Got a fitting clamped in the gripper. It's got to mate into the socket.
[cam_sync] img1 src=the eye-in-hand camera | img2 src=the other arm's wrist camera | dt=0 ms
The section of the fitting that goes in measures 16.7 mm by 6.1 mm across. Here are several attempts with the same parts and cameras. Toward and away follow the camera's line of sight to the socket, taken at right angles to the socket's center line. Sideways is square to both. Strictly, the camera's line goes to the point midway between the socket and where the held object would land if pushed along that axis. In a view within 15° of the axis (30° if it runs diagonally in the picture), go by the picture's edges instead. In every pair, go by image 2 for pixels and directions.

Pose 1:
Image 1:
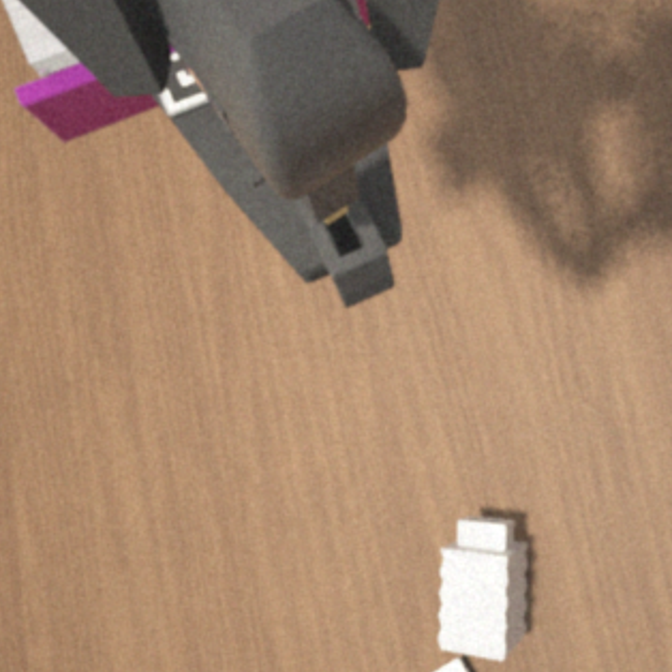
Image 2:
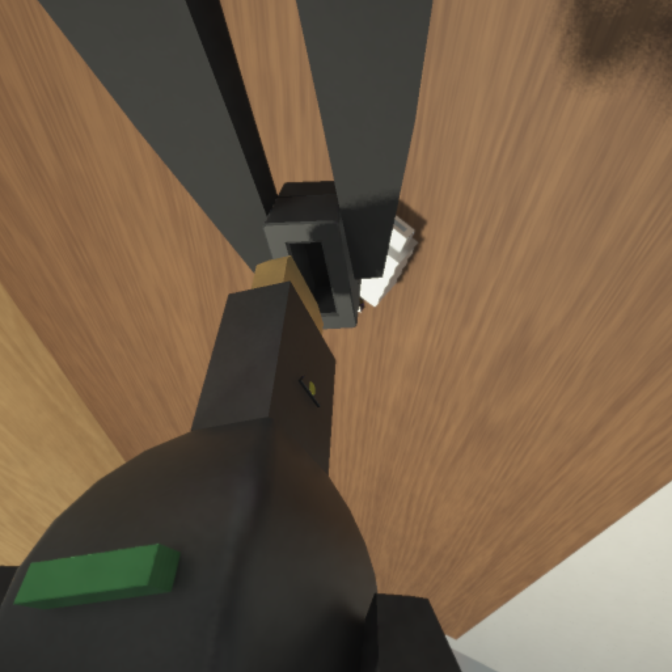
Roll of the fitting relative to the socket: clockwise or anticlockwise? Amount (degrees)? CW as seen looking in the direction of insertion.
10 degrees anticlockwise
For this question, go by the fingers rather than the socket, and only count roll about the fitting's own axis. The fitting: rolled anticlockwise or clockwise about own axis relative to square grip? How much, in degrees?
30 degrees anticlockwise
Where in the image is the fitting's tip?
(294, 283)

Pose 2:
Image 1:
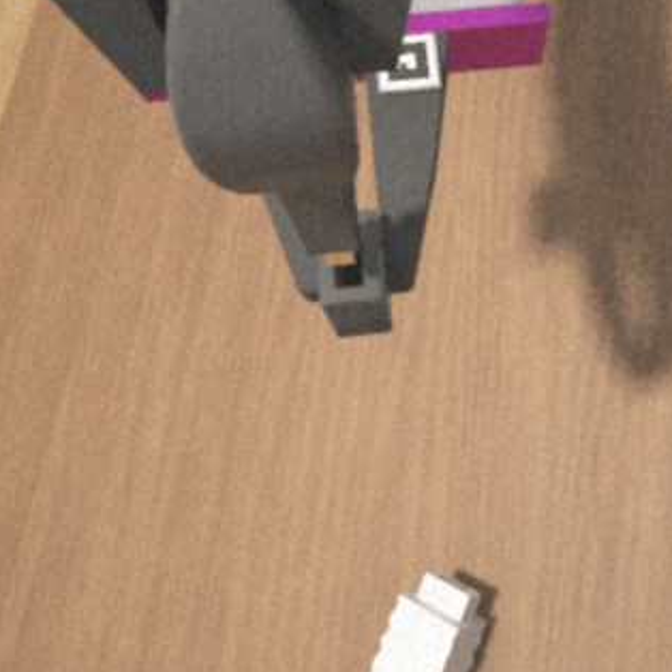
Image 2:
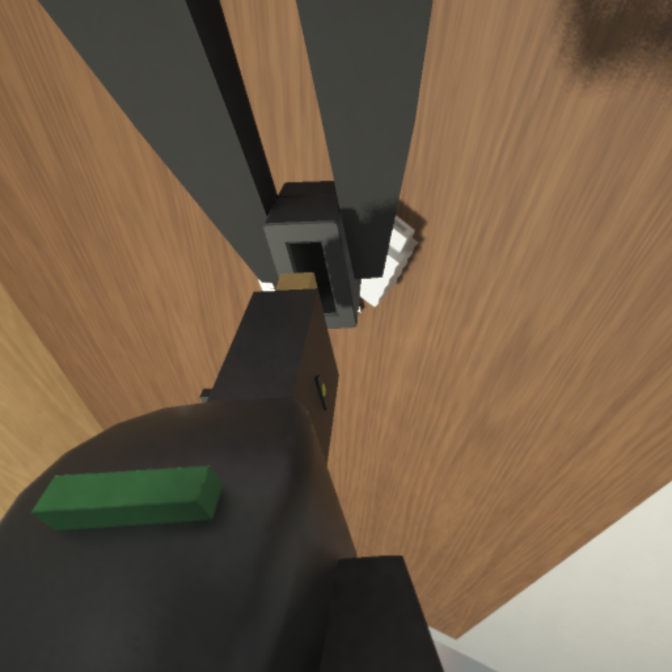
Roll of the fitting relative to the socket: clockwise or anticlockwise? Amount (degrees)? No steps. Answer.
0 degrees
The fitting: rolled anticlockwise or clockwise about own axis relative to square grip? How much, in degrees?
0 degrees
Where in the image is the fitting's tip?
(309, 300)

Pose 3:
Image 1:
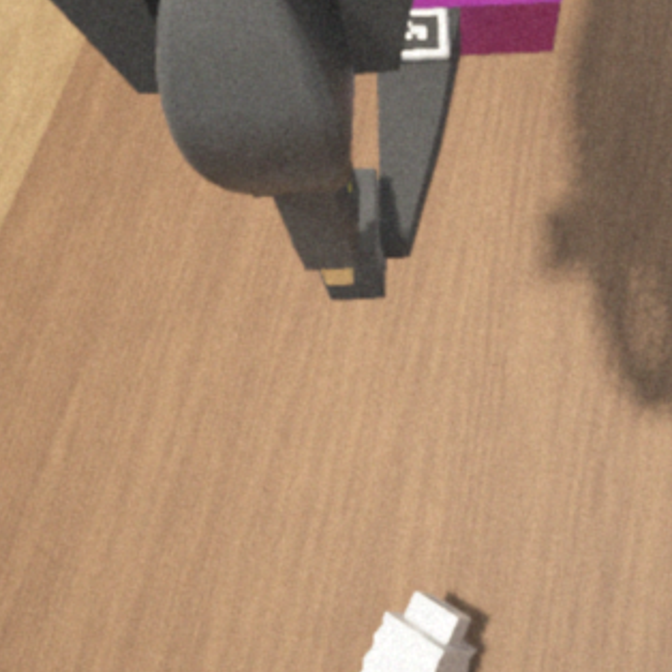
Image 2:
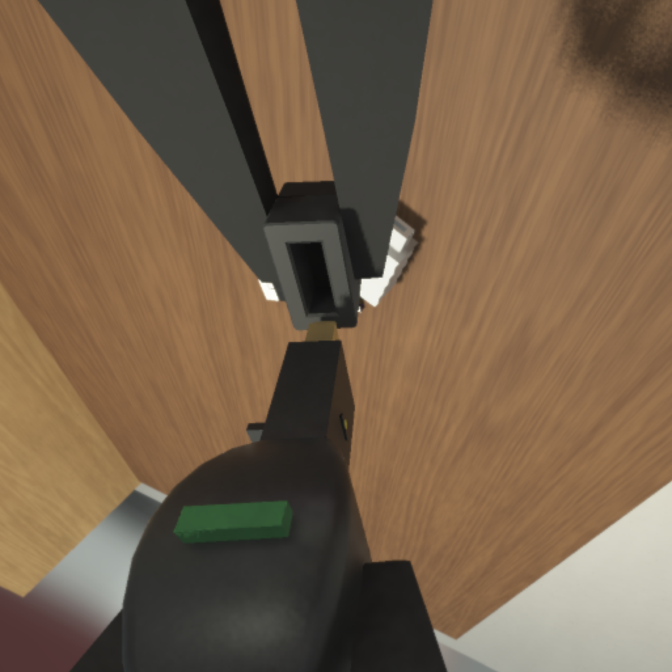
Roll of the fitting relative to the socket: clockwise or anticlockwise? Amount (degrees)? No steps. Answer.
1 degree clockwise
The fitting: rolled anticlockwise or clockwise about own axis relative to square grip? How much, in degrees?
4 degrees clockwise
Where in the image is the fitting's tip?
(330, 342)
